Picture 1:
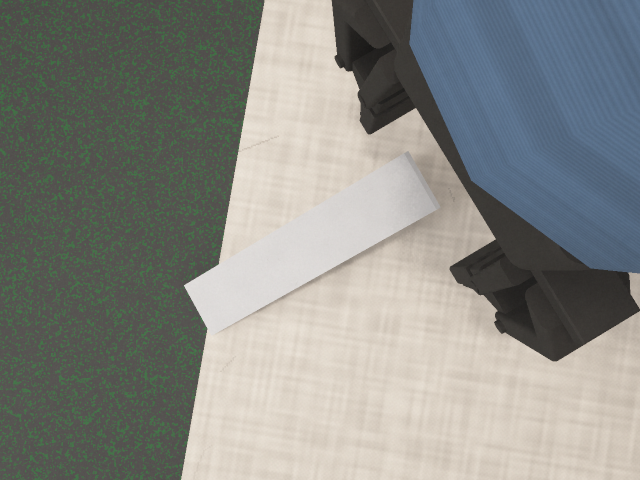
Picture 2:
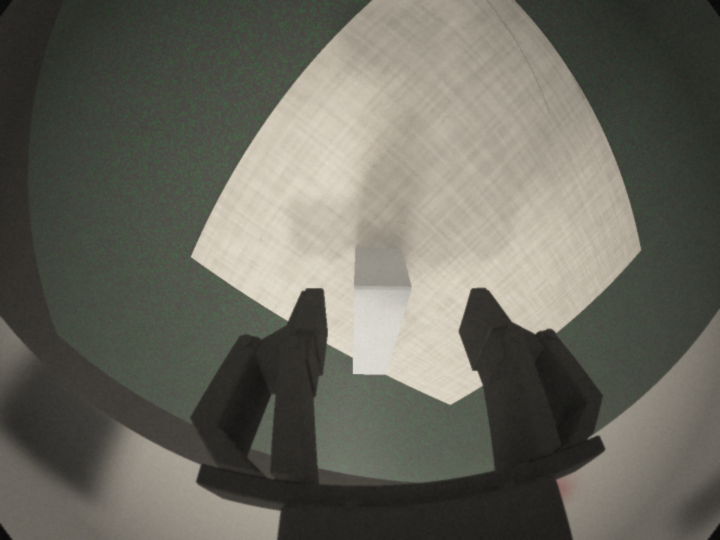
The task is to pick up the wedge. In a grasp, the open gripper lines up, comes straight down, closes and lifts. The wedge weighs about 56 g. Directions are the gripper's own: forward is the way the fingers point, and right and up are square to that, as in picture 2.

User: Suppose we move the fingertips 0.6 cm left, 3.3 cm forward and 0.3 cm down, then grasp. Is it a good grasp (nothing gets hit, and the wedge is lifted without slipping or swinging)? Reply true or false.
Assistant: true

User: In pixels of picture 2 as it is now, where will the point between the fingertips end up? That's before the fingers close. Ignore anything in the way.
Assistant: (378, 274)

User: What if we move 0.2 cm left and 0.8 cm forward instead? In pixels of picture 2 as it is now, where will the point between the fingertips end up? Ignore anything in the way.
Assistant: (391, 300)

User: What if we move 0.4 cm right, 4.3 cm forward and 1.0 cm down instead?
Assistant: (394, 275)
